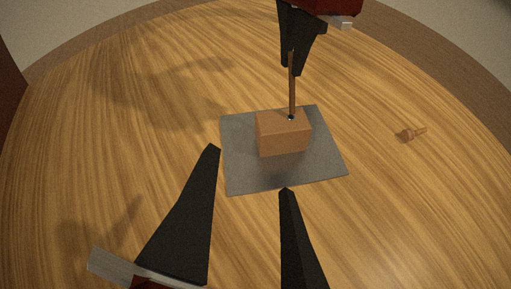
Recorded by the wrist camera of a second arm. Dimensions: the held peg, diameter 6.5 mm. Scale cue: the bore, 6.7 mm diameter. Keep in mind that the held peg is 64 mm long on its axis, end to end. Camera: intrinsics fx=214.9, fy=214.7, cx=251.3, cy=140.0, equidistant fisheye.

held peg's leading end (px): (292, 113)
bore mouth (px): (290, 116)
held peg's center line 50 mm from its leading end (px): (291, 65)
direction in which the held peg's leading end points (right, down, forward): [0.08, 0.88, 0.47]
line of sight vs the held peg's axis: 68.6°
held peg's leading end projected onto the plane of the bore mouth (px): (291, 116)

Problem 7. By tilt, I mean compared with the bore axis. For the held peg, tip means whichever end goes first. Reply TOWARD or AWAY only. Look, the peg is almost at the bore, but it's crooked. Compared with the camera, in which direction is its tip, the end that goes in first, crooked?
TOWARD

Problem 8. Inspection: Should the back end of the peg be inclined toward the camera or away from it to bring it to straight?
The back end should be inclined 22.4° toward the camera.

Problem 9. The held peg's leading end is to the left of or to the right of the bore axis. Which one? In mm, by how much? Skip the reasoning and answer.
right, 0.8 mm

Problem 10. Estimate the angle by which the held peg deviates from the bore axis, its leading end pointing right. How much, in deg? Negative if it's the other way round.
8.2

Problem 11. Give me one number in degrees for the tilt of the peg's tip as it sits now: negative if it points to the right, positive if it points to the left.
-8.2°
